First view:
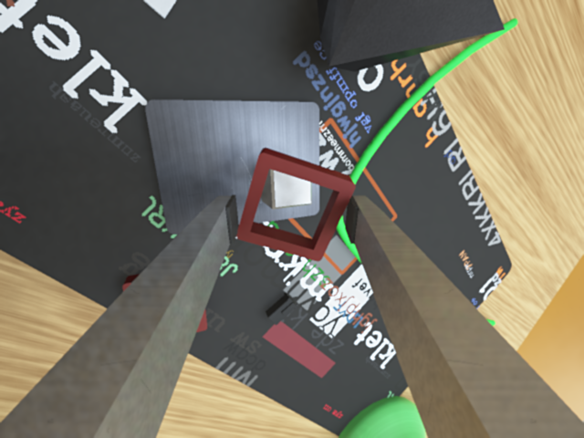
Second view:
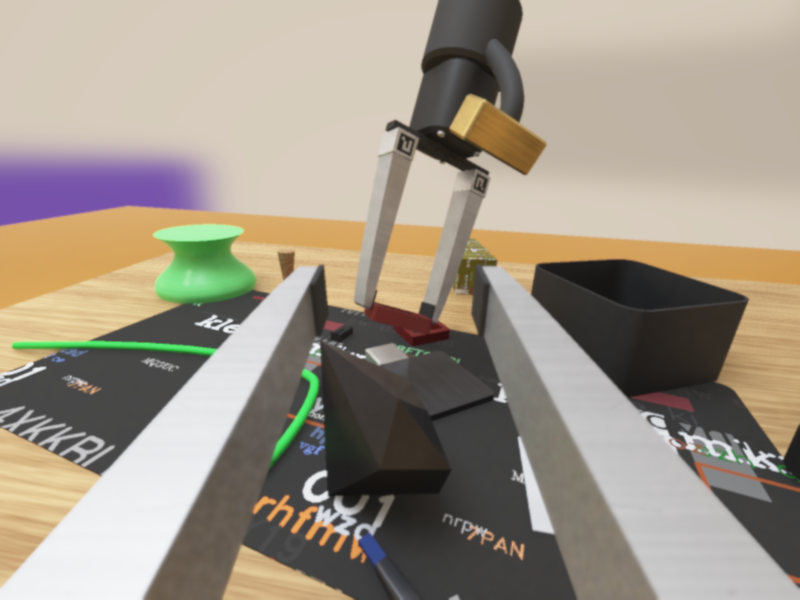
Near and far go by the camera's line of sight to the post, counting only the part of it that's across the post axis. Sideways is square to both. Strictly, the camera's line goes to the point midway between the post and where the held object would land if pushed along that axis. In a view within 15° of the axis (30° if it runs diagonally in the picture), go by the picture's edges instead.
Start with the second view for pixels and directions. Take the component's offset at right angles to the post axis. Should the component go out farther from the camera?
No

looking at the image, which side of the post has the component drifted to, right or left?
right

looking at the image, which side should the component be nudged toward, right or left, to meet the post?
left

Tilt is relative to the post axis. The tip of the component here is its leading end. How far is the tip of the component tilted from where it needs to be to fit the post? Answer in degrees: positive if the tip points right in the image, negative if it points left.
-14°

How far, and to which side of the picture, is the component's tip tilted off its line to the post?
14° to the left

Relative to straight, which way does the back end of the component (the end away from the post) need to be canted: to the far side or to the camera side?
Camera side

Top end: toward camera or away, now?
away

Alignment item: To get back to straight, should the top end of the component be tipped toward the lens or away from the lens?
The top end should be tipped 19° toward the lens.
